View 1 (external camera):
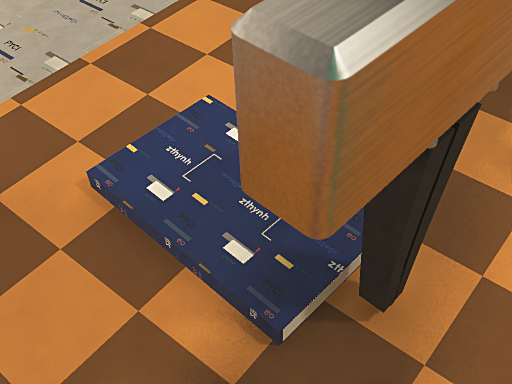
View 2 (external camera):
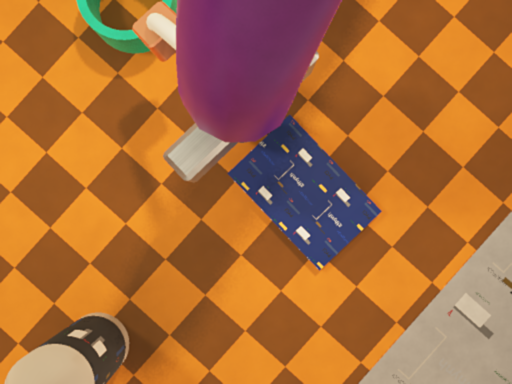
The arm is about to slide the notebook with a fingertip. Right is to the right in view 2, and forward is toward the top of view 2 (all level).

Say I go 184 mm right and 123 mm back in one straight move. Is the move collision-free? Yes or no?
No
